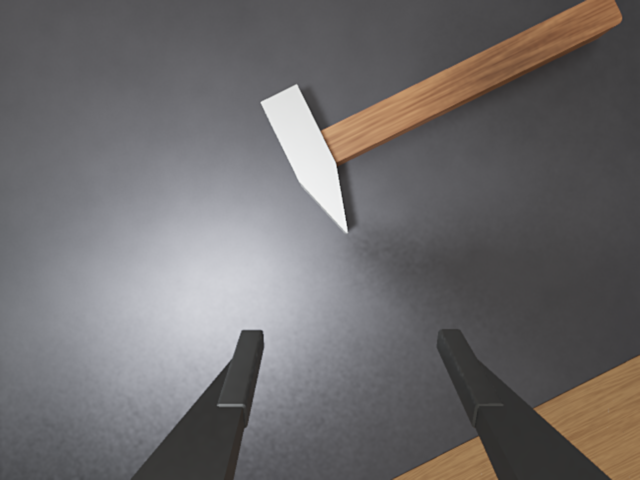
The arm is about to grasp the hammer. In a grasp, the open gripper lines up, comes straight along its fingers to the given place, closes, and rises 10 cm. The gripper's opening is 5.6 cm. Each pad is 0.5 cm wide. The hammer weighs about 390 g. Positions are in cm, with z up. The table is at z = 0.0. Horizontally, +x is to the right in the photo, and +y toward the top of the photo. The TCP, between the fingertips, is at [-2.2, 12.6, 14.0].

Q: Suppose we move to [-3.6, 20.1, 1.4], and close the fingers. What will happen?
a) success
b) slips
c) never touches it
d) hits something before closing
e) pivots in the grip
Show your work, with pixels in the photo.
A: Open fingertips: [268, 171] and [356, 171]
Their height above the table: 1.4 cm
Way in: clear.
The fingers overlap it by 1.2 cm from their tips.
Width at the pads: 2.8 cm
Once gripped, the pads press on it about 10° from head-on.
Weight: about 390 g
Center of mass: [326, 144]
The pads can hold that.
Answer: a
